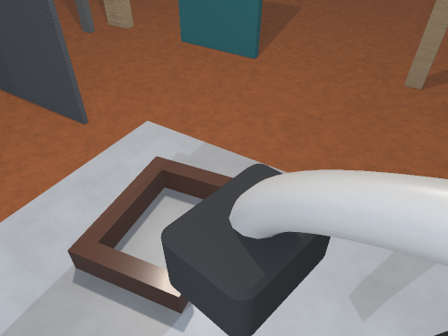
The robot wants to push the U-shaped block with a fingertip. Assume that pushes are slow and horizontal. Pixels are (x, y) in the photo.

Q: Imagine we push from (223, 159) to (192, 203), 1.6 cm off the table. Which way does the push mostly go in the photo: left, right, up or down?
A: down

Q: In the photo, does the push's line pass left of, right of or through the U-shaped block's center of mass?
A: Right of it

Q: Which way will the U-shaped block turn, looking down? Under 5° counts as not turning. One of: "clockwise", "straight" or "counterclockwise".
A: clockwise
